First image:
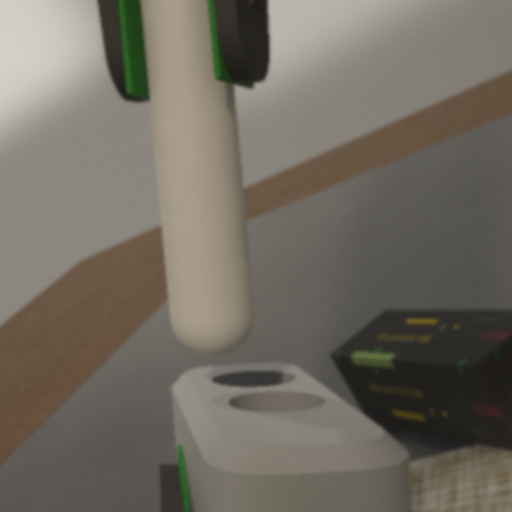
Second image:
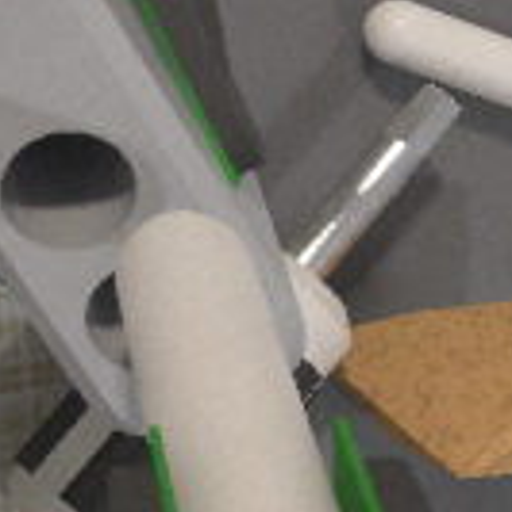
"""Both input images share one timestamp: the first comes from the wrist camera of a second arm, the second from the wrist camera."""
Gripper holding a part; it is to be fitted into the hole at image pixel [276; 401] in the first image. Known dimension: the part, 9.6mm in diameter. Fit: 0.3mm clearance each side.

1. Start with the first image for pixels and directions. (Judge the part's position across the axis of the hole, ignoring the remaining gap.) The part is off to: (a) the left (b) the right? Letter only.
a
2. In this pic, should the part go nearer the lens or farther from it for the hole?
Nearer
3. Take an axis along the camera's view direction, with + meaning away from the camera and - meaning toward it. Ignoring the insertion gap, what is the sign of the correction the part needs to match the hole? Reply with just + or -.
-
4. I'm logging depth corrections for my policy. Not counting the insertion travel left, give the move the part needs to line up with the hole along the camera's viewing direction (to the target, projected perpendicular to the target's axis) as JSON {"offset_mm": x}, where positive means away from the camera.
{"offset_mm": -5}
